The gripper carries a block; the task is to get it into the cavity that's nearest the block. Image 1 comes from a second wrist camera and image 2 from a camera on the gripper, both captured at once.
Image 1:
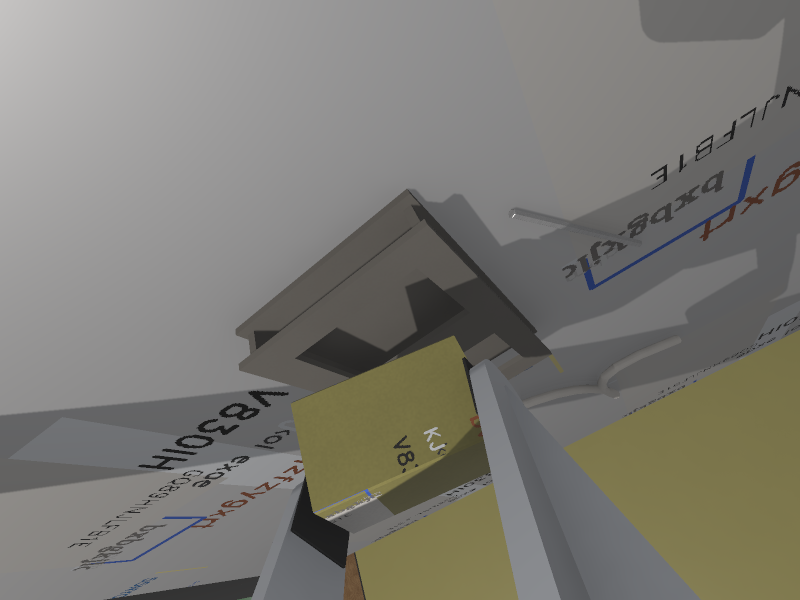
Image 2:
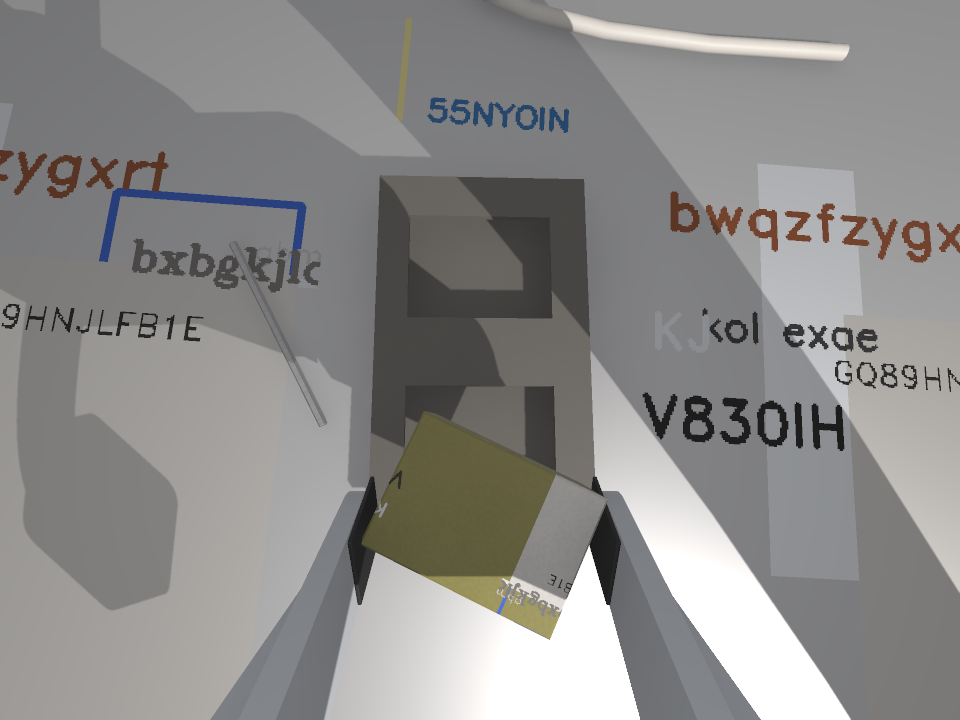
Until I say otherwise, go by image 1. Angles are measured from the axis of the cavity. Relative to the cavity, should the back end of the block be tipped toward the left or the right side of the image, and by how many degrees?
Toward the left side, 1.8 degrees

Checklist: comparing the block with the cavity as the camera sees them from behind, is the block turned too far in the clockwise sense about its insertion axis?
Yes

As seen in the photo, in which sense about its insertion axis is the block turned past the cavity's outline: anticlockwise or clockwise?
clockwise

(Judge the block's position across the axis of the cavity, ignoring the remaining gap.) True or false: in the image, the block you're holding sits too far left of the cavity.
True

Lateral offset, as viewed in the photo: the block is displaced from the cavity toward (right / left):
Left

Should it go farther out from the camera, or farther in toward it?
Farther out from the camera, 13.3 mm.

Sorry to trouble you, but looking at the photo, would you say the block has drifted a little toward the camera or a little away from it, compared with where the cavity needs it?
toward

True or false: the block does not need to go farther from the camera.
False

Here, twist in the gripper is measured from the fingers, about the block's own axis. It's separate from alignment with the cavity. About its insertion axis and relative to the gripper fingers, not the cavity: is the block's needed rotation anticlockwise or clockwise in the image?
anticlockwise
